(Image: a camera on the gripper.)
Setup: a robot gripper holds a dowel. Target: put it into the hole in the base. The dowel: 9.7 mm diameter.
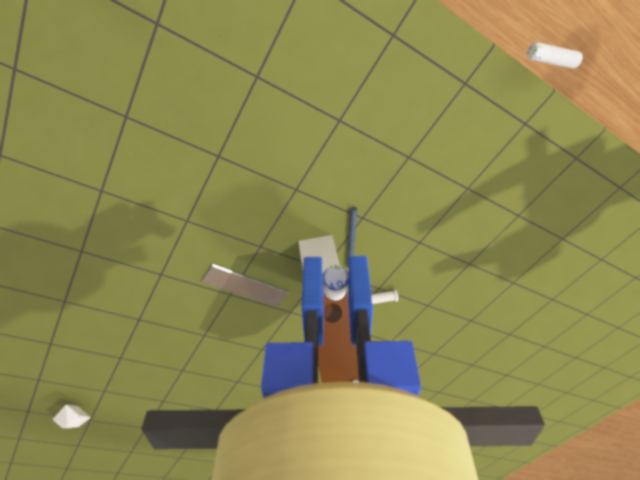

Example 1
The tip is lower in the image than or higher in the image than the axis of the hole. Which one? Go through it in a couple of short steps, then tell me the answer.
Tip at (334, 289), hole at (332, 312)
Gap along the axis ≈ 85.5 mm
Pushed straight in, it lands at (333, 307)
Its miss has a component of 5.5 px up in the image
Scale that way ≈ 1.59 px/mm
Offset = 5.5 / 1.59 = 3.5 mm
Answer: higher
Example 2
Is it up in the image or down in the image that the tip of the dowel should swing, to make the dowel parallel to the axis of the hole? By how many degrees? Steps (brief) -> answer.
Tip at (334, 289)
30 mm back along its center line: (335, 278)
If it were straight, that would be at (335, 278)
The difference has a component of 0.0 px down in the image
At about 2.66 px/mm, that's 0.0 / 2.66 = 0.0 mm
Its tail end leans asin(0.0 / 30) = 0° that way
Answer: 0°
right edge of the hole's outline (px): (342, 312)
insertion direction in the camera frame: [0.02, 0.25, 0.97]
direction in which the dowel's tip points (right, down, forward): [0.02, 0.25, 0.97]
